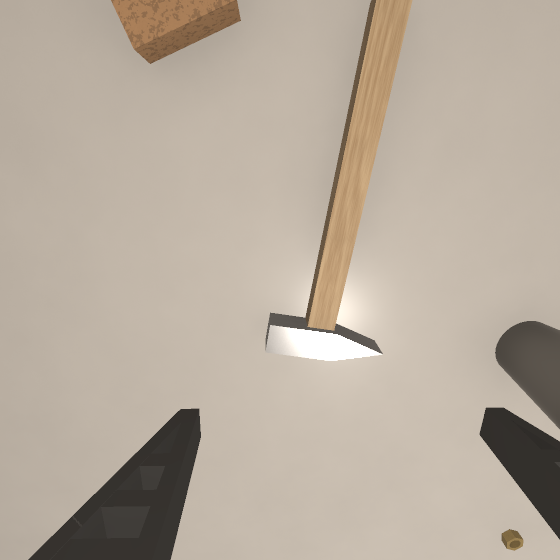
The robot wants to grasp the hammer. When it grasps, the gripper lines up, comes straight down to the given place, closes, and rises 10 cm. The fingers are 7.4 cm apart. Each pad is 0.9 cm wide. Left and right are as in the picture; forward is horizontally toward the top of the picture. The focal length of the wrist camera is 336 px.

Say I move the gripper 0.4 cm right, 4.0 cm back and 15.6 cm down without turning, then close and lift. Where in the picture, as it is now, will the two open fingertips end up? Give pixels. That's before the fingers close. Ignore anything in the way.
(251, 316) and (351, 316)

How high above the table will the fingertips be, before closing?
0.9 cm

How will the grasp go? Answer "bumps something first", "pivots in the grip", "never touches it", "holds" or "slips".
holds
